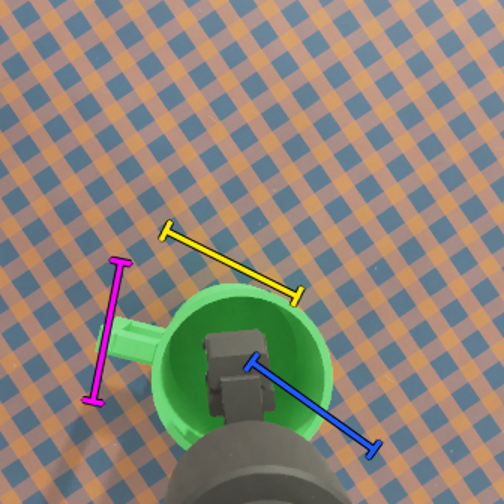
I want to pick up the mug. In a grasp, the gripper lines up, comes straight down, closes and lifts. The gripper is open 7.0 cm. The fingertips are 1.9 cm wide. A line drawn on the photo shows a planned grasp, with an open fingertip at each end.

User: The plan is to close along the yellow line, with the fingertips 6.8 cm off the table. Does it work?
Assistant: No.
